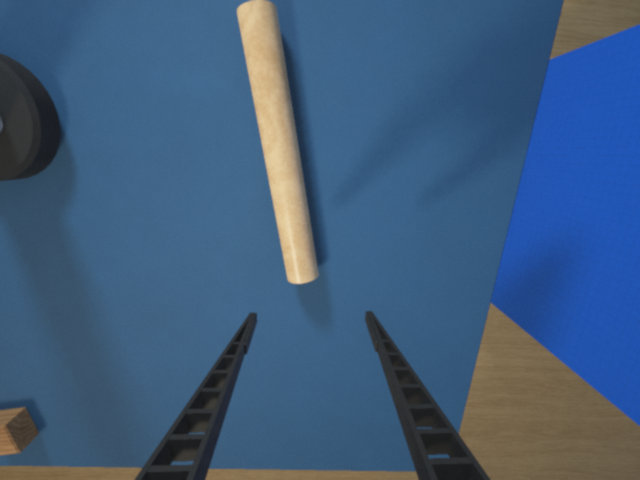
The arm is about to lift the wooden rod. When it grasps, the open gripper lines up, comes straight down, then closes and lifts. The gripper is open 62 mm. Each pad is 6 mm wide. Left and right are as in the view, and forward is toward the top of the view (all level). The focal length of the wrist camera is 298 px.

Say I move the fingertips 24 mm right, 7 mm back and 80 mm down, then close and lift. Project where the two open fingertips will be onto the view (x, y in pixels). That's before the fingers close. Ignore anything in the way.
(302, 274) and (376, 273)

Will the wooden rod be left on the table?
Yes
